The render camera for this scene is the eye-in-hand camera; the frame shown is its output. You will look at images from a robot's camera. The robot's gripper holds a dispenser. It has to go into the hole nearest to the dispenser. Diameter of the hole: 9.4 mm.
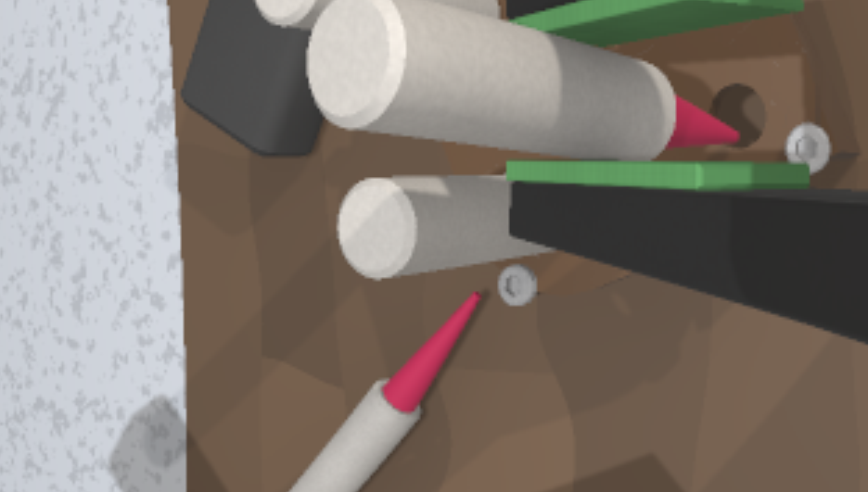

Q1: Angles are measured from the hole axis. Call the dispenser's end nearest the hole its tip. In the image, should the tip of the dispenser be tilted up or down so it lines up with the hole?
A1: up

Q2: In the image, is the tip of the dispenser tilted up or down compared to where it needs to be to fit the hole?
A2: down

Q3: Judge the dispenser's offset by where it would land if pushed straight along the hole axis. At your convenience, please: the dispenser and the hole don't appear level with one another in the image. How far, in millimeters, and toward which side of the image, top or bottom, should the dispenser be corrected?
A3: Toward the top, 3.0 mm

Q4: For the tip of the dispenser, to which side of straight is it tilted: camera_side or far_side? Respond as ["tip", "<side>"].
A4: ["tip", "camera_side"]

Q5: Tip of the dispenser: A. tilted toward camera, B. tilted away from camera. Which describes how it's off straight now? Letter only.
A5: A

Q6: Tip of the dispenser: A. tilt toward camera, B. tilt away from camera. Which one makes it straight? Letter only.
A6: B
